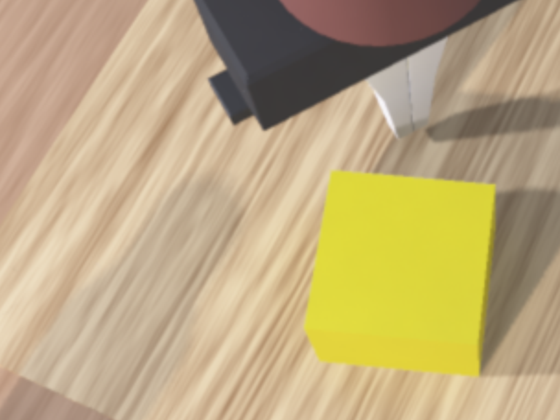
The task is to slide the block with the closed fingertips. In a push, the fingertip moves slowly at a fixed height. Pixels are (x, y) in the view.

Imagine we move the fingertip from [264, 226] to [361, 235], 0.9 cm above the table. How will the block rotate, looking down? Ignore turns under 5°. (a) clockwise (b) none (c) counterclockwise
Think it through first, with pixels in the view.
In the view, it goes mostly right.
The center of mass is at [405, 274]. Projected to the push's height, it's at [407, 283].
The push's line passes above the center of mass.
Pushing right, above the center of mass, turns it clockwise.
Answer: a
